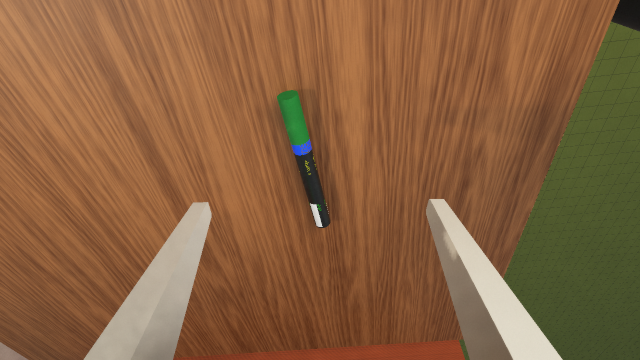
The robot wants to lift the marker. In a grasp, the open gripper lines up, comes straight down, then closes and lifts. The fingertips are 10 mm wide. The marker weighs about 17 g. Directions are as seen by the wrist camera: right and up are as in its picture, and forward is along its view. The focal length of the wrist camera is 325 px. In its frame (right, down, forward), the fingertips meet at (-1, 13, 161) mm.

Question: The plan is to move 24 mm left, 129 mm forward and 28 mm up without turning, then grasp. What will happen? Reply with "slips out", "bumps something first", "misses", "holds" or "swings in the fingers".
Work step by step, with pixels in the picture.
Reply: Open fingertips: (231, 163) and (352, 162)
Their height above the table: 2 mm
Way in: clear.
The fingers overlap it by 14 mm from their tips.
Width at the pads: 16 mm
Once gripped, the pads press on it head-on.
Weight: about 17 g
Center of mass: (307, 167), 1 mm horizontally from the middle of where it's gripped
The pads can hold that.
Answer: holds
